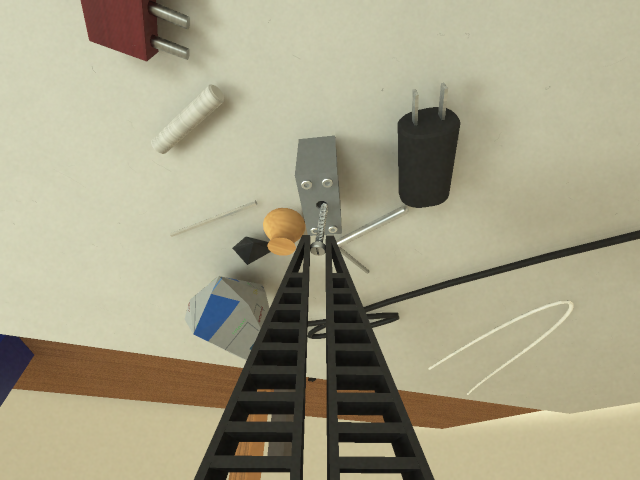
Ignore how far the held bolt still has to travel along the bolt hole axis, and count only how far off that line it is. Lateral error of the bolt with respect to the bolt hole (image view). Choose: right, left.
Right

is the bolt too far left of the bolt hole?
no

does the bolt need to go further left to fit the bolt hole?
yes

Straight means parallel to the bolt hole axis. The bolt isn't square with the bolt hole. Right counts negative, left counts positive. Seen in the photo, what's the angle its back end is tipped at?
6°

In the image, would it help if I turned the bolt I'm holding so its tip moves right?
No

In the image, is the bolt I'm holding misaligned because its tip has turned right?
Yes
